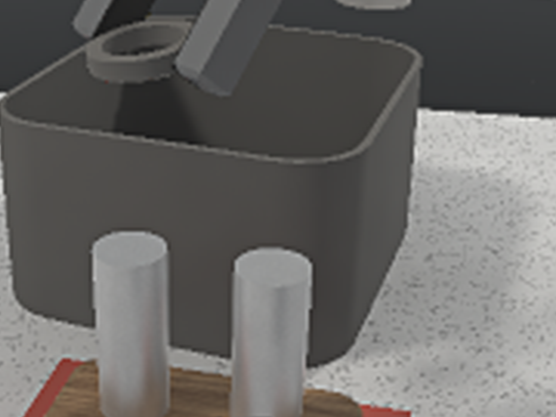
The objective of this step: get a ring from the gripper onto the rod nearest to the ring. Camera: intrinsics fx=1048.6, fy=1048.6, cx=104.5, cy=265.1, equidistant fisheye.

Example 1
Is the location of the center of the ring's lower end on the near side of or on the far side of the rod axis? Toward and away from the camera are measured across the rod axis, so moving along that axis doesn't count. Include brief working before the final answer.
Lower end at [146, 59], rod at [129, 248]
Gap along the axis ≈ 45.5 mm
Pushed straight on, it lands at [151, 238]
Its miss has a component of 9.2 px to the far side
Scale that way ≈ 1.93 px/mm
Offset = 9.2 / 1.93 = 4.8 mm
Answer: far side

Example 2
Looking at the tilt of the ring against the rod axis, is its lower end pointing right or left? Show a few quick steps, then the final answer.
Lower end at [146, 59]
10 mm back along its center line: [138, 18]
If it were straight, that would be at [145, 17]
The difference has a component of 6.8 px left
At about 4.51 px/mm, that's 6.8 / 4.51 = 1.5 mm
Its upper end leans asin(1.5 / 10) = 9° that way, so its lower end points right
Answer: right

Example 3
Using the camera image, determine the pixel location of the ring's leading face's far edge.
[145, 41]

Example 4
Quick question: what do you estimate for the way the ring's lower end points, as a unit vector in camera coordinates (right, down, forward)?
[0.19, 0.84, 0.51]

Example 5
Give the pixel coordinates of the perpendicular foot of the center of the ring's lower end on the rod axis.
[123, 67]
